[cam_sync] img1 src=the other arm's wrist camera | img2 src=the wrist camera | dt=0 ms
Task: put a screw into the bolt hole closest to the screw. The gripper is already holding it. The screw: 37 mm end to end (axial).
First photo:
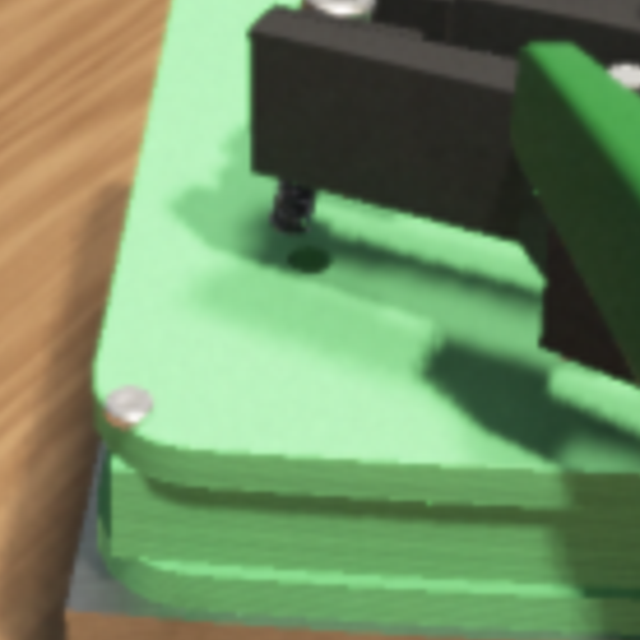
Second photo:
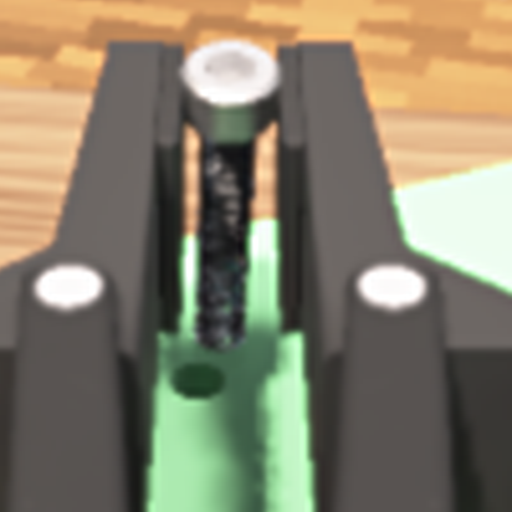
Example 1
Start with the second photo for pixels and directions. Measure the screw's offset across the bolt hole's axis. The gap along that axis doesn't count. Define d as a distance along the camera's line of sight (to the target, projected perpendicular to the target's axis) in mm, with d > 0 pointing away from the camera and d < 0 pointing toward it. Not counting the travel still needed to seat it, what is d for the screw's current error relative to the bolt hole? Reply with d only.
4

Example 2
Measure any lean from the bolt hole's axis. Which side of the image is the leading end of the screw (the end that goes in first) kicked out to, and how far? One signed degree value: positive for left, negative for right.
2°

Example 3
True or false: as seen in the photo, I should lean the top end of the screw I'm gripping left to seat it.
True

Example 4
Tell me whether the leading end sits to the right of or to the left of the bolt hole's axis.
Right

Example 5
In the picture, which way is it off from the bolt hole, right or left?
right

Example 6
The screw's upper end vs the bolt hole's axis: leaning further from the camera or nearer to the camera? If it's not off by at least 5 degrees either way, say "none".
Nearer

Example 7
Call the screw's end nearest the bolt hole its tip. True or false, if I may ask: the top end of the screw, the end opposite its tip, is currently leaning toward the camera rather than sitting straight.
True
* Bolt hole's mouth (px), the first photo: (310, 260)
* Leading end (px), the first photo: (289, 223)
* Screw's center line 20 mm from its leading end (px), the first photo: (316, 101)
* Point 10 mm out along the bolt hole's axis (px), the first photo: (313, 199)
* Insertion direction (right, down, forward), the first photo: [0.05, 0.86, 0.51]
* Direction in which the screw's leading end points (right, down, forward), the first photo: [-0.09, 0.84, 0.54]
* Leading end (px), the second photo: (219, 334)
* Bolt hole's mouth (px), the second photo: (197, 381)
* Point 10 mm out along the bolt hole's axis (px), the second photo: (196, 309)
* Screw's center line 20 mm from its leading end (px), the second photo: (225, 198)
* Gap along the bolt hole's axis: 3 mm
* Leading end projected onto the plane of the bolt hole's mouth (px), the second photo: (219, 356)
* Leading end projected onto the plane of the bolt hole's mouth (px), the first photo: (289, 242)
